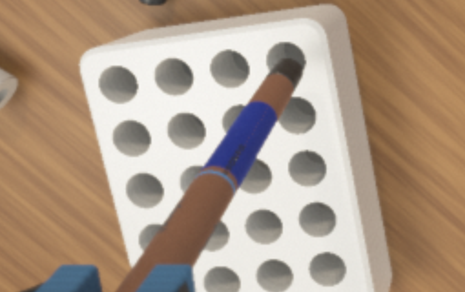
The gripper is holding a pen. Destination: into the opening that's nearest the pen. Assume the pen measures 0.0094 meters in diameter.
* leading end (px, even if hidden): [288, 70]
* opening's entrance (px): [285, 61]
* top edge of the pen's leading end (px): [287, 59]
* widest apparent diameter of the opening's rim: 41 px
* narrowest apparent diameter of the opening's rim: 38 px
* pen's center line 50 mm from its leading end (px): [232, 160]
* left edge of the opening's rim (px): [265, 61]
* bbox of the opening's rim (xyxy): [265, 41, 305, 80]
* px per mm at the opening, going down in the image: 3.0
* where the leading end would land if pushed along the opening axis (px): [299, 61]
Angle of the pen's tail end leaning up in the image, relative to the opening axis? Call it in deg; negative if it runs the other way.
-11
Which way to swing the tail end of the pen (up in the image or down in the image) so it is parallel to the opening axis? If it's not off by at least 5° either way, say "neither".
up
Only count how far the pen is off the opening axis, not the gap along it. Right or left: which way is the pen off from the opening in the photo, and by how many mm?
Right, 4.4 mm
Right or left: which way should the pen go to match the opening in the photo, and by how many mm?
Left, 4.4 mm
